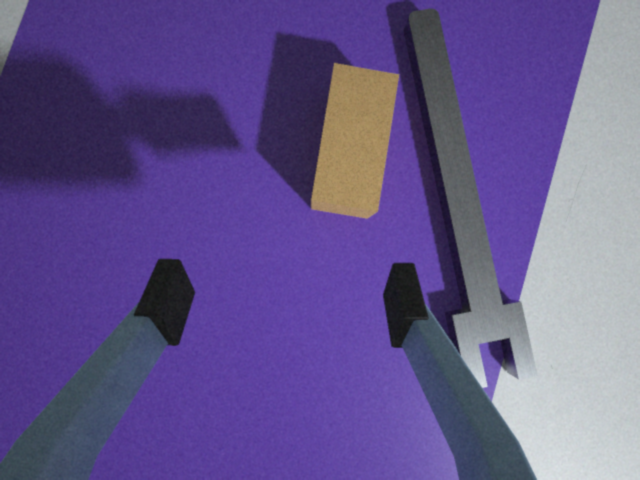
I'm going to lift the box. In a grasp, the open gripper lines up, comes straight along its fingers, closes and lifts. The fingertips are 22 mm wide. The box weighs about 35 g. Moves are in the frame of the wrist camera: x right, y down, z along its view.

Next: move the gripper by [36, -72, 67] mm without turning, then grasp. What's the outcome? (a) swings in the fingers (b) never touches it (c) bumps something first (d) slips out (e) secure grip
e

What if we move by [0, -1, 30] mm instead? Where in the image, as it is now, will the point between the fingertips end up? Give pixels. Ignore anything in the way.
[294, 269]

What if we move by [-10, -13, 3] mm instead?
[267, 248]
